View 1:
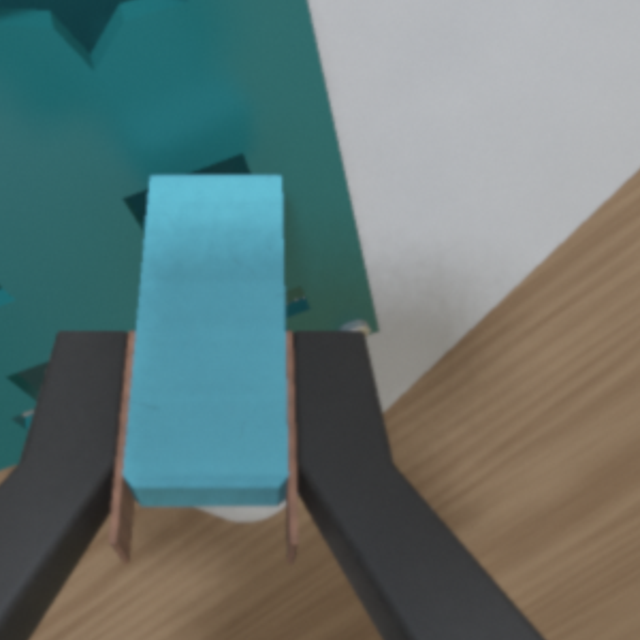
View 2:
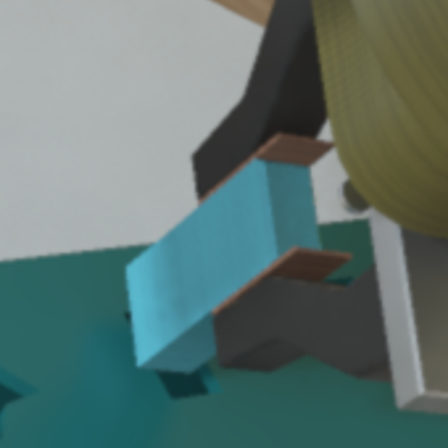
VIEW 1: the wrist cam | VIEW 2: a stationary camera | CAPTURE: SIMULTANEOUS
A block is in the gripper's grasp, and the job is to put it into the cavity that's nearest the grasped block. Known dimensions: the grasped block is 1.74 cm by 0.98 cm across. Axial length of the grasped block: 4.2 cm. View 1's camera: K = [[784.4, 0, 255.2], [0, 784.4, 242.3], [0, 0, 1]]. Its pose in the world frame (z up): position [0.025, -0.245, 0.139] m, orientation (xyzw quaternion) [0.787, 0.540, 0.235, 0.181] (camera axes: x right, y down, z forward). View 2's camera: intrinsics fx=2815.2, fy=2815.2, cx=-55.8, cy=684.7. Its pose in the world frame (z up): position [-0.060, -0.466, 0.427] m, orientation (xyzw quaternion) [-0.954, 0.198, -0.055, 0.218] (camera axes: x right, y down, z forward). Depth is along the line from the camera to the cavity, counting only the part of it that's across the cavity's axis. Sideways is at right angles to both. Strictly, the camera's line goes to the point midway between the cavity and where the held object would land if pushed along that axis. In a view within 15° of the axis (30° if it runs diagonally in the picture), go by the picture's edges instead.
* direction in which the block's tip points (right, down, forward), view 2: [-0.43, 0.29, 0.85]
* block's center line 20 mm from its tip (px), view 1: (213, 321)
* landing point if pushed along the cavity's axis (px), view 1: (211, 173)
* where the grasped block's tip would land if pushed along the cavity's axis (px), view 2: (146, 336)
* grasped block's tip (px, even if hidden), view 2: (155, 322)

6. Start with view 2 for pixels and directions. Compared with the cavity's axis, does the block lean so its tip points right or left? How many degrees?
12 degrees left

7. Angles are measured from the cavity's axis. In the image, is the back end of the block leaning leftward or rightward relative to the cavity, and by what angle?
Rightward, 12°
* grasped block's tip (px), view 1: (217, 192)
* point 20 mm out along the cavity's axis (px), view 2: (225, 272)

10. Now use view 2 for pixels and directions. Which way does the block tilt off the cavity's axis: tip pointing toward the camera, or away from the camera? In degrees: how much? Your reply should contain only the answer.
11 degrees away

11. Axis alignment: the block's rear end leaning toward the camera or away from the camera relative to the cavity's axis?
toward
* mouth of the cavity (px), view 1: (193, 197)
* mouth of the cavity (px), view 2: (173, 352)
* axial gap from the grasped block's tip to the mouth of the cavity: 3.6 mm
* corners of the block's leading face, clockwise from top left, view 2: (128, 276), (170, 281), (181, 369), (139, 364)
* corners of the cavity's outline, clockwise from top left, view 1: (122, 198), (243, 152), (259, 195), (147, 238)

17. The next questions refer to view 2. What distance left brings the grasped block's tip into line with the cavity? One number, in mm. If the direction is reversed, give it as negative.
-5.1

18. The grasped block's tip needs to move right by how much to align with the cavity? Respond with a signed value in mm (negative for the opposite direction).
5.1

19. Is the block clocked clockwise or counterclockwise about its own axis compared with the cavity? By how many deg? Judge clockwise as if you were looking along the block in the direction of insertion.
13 degrees clockwise
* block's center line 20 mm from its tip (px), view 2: (218, 271)
